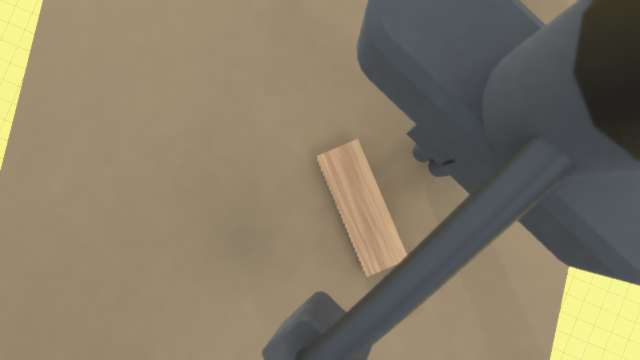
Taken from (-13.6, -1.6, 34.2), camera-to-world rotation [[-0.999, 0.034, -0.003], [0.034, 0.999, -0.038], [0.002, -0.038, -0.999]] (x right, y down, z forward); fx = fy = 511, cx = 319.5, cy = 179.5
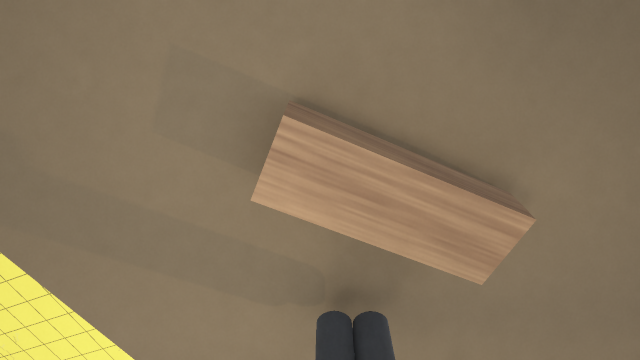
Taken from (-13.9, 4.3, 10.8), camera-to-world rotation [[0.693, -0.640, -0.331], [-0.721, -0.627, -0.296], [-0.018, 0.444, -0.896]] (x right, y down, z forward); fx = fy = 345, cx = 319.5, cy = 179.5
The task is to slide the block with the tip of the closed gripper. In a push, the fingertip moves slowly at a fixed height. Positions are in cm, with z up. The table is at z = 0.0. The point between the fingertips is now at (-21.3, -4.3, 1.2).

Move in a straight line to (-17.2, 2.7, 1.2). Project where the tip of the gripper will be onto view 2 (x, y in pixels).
(287, 143)

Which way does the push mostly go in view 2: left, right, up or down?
up

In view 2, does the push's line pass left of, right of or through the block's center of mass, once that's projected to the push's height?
Left of it

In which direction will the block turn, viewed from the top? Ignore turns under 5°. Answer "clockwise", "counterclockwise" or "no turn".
clockwise

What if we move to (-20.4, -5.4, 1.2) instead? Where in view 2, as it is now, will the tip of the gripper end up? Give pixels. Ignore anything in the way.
(386, 333)

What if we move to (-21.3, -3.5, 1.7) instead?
(339, 330)
